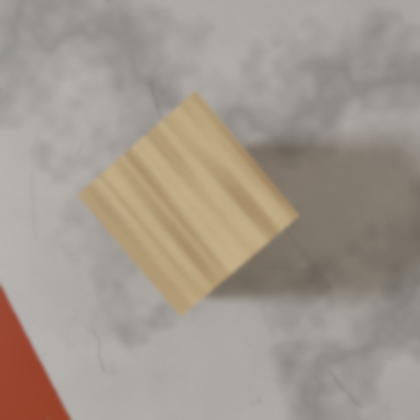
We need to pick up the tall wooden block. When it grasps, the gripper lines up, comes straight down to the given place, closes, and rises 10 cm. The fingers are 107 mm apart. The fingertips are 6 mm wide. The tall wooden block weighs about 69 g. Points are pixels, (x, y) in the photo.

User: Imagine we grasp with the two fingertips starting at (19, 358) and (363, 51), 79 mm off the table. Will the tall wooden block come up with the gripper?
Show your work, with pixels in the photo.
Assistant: Way in: clear.
The fingers overlap it by 26 mm from their tips.
Width at the pads: 32 mm
Once gripped, the pads press on it head-on.
Weight: about 69 g
Center of mass: (190, 215), 2 mm horizontally from the middle of where it's gripped
The pads can hold that.
Answer: Yes
